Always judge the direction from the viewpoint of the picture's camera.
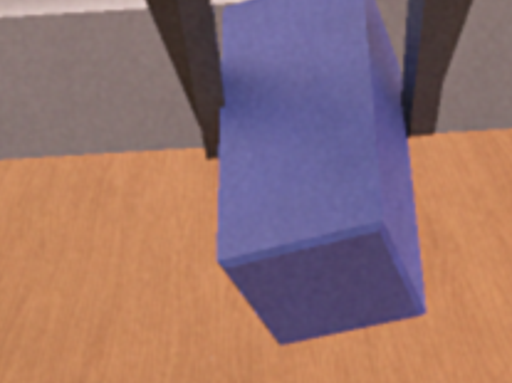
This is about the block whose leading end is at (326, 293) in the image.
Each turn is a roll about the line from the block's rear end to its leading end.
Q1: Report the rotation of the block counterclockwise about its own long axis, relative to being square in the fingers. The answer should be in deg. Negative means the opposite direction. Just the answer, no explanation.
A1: 18

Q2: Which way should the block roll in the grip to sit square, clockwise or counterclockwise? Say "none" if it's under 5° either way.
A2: clockwise
